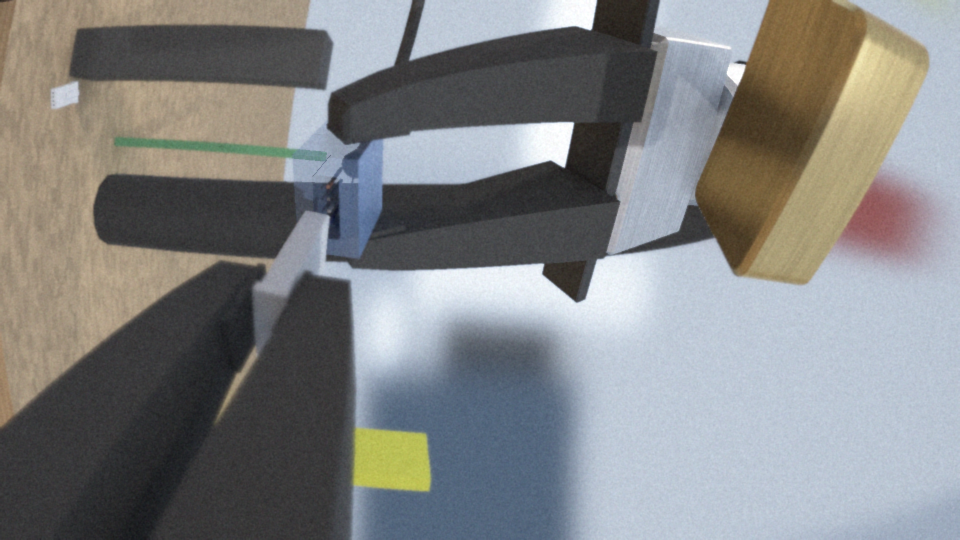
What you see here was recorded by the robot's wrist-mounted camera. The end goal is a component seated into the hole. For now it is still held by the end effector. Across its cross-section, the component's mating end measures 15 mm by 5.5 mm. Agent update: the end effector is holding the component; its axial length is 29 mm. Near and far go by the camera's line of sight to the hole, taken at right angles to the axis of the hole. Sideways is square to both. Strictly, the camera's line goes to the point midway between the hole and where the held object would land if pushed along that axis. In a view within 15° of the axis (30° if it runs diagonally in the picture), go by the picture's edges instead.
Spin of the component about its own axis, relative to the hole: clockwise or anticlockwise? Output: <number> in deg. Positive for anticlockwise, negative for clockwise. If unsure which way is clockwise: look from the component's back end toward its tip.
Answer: -8
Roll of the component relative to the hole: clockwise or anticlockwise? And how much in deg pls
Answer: Clockwise, 8 degrees
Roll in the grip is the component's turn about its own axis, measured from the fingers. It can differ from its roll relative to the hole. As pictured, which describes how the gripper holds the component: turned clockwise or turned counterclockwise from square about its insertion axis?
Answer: It's held turned clockwise from square.
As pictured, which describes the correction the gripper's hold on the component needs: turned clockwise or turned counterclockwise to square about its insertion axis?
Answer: It needs to be turned counterclockwise.
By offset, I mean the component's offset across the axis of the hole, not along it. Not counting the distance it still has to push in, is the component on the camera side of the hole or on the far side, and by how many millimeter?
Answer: On the far side, 6.1 mm.
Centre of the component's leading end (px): x=315, y=241
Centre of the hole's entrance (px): x=326, y=208
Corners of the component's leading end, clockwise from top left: x=305, y=209, x=329, y=214, x=324, y=271, x=301, y=266
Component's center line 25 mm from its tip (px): x=277, y=314
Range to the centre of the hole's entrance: 11.4 cm
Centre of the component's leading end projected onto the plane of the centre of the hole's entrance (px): x=321, y=231
